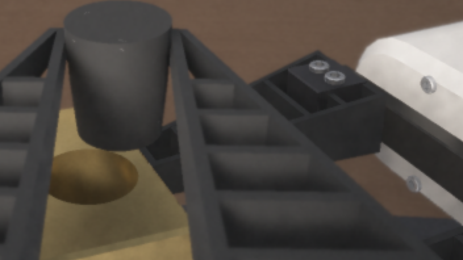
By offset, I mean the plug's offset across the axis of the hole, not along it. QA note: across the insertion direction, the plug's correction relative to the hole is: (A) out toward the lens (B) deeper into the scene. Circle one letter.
A
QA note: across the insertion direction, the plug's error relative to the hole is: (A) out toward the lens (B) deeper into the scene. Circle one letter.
B
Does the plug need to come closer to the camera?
Yes.
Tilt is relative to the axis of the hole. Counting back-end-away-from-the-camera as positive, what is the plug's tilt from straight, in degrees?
-2 degrees
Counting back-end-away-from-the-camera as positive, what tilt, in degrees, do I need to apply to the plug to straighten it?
2 degrees
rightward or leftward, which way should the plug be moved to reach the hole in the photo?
leftward
